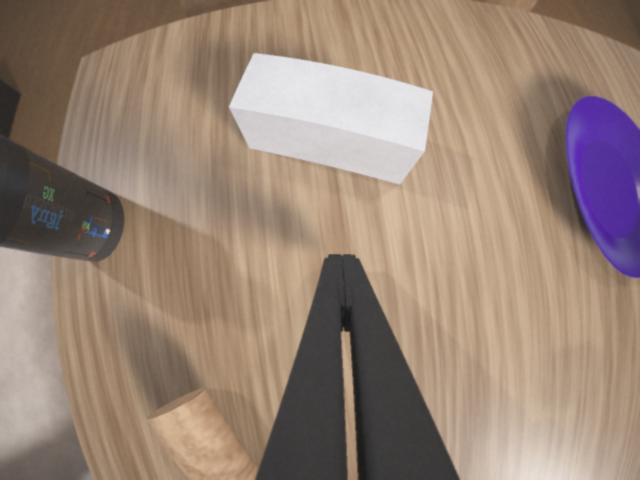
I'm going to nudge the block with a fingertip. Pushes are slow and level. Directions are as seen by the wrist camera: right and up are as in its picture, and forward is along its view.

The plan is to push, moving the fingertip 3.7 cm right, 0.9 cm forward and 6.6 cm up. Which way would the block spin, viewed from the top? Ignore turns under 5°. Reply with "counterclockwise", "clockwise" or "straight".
counterclockwise

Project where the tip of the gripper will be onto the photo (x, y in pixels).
(403, 149)

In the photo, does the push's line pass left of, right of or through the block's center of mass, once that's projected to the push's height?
Right of it

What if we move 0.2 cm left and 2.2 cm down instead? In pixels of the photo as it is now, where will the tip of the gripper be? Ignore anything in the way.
(337, 309)

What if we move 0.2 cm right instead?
(345, 267)

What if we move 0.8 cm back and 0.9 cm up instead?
(342, 249)
